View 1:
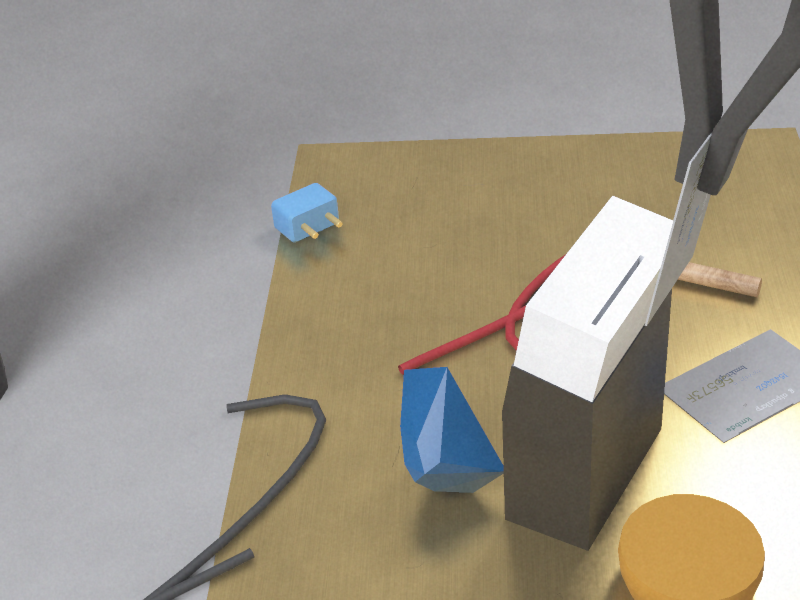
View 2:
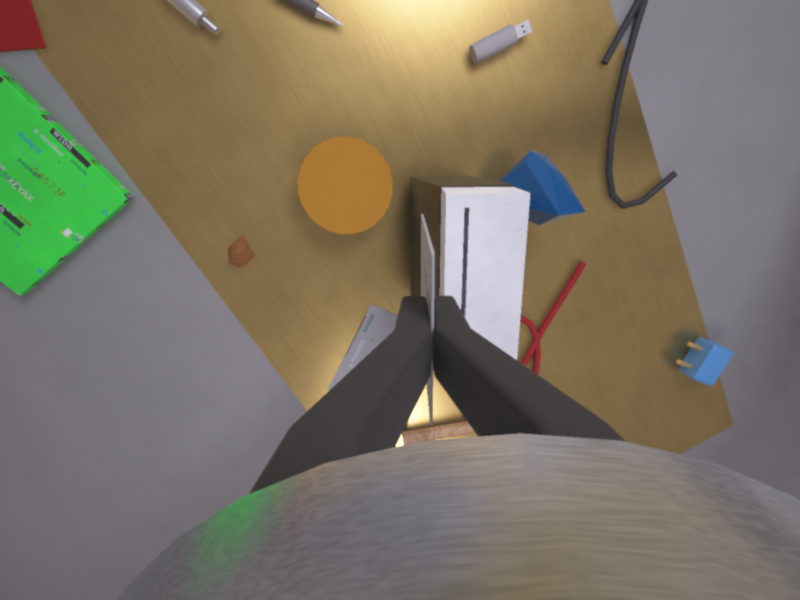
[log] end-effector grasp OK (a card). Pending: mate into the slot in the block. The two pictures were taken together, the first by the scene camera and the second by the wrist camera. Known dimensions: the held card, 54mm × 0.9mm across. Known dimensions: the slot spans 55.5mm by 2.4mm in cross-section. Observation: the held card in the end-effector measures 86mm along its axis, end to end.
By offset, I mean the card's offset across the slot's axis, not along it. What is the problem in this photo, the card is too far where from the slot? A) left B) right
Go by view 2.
A

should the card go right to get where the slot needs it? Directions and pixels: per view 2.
yes

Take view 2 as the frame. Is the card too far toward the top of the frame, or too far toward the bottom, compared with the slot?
Too far toward the bottom

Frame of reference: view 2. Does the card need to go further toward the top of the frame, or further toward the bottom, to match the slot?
Further toward the top

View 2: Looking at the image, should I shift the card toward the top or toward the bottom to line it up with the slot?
Shift it toward the top of the image.
